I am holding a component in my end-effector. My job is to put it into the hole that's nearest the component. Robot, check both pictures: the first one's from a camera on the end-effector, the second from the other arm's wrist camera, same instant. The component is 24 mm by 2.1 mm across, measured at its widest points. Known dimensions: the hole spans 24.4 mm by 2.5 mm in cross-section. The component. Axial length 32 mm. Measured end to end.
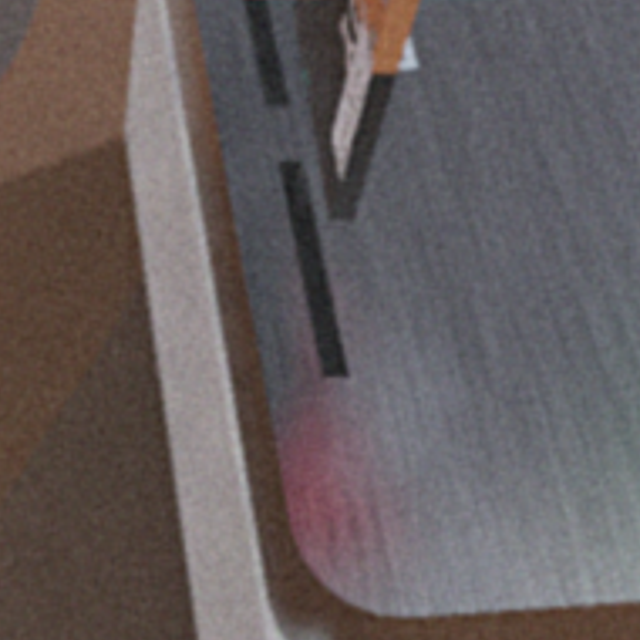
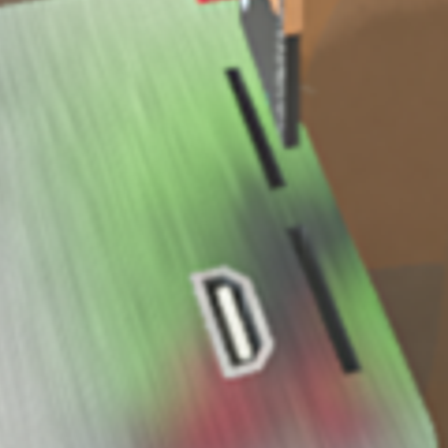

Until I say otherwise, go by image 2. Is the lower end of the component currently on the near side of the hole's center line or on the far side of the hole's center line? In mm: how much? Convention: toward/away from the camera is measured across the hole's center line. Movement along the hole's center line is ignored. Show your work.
Image 2: leading end at (268, 84), hole at (254, 125)
Image 1: leading end at (321, 112), hole at (311, 264)
Let g be the gap along the axis, d the offset away from image 2's camera, and s the offset to the right in image 2
s ≈ 2.0 mm
In image 2 it looks 5.4 mm out along the axis: 0.69 g + 0.73 d = 5.4
In image 1 it looks 13.4 mm out along the axis: 0.56 g - 0.82 d - 0.1 s = 13.4
Solving: g = 14.7 mm, d = -6.5 mm
Answer: Near side, 6.5 mm
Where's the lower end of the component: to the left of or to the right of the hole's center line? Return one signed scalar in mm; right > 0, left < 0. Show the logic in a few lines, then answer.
Leading end at (268, 84), hole at (254, 125)
Gap along the axis ≈ 14.8 mm
Pushed straight in, it lands at (268, 159)
Its miss has a component of 14.4 px right
Scale that way ≈ 7.16 px/mm
Offset = 14.4 / 7.16 = 2.0 mm
Answer: 2.0
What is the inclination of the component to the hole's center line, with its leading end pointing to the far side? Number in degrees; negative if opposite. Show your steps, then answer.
If it were straight, the component would be seen about 45° from end-on
It's seen about 45° from end-on
Its back end leans 45 - 45 = 0°
Answer: 0
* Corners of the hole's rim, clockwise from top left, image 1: (277, 161), (302, 159), (349, 376), (322, 378)
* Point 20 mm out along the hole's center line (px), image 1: (346, 137)
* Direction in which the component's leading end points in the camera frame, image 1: [0.00, 0.60, 0.80]
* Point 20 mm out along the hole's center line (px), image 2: (253, 22)
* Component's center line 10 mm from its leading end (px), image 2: (268, 29)
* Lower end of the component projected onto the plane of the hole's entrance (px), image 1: (298, 205)
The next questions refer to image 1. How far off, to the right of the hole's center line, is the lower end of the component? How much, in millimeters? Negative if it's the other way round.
-2.7
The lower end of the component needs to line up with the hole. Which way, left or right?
Right
